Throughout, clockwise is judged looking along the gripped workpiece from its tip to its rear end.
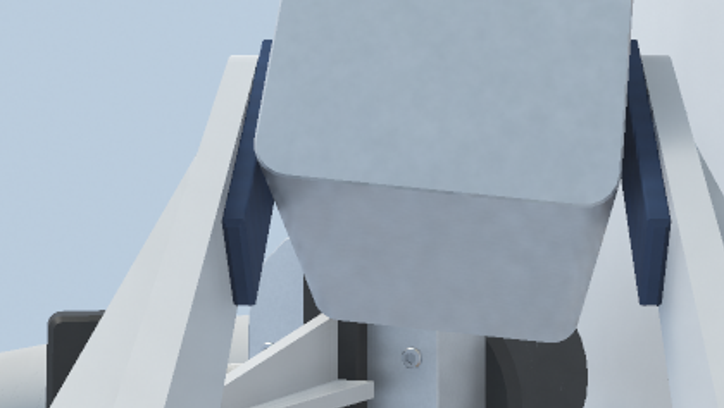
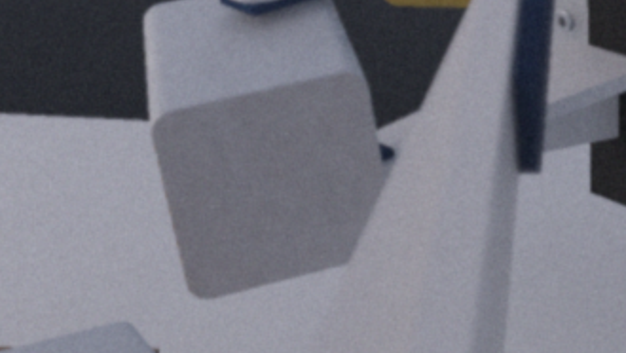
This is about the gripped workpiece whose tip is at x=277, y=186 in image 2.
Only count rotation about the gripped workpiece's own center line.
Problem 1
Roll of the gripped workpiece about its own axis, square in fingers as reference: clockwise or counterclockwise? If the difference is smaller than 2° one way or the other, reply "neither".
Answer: Counterclockwise
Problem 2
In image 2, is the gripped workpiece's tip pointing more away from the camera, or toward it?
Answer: Toward
